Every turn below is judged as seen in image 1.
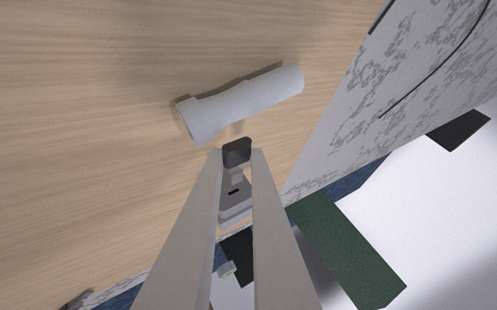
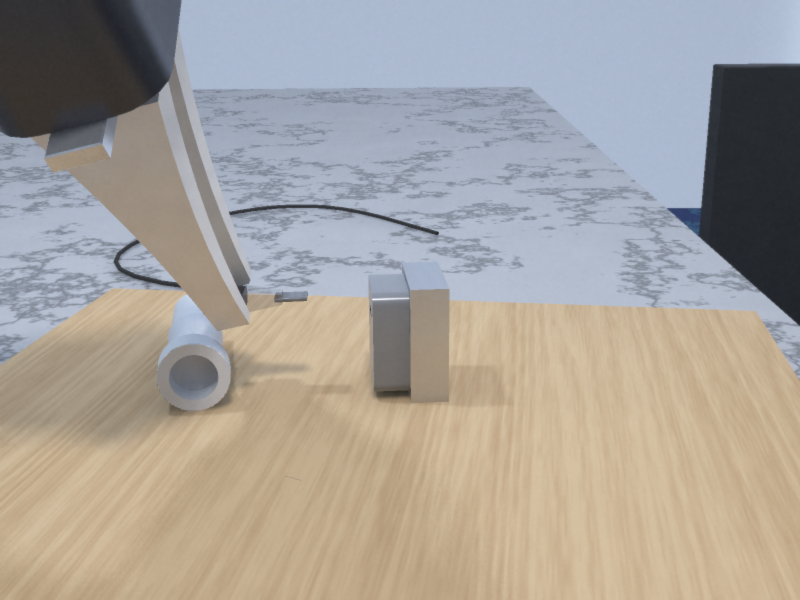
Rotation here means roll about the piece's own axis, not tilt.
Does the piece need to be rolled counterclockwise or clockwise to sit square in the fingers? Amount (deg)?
30 deg clockwise
